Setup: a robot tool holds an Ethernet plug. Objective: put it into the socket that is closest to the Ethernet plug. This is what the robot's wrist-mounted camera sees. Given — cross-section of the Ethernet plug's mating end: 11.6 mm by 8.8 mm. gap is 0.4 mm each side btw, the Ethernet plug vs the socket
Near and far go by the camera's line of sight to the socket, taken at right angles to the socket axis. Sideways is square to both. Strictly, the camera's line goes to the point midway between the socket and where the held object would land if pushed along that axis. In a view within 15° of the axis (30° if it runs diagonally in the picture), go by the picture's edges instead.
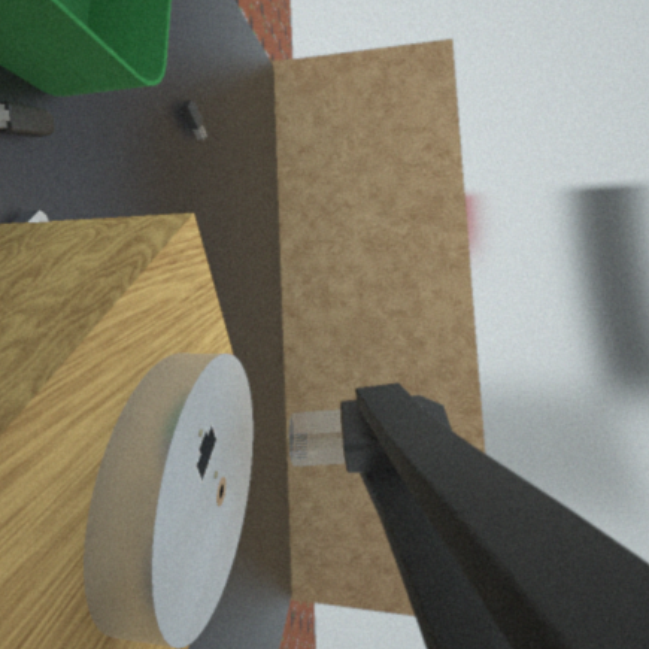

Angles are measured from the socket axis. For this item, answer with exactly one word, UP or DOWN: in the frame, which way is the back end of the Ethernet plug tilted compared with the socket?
UP

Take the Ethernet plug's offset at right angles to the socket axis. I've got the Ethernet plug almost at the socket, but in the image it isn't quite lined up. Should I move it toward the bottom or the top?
bottom
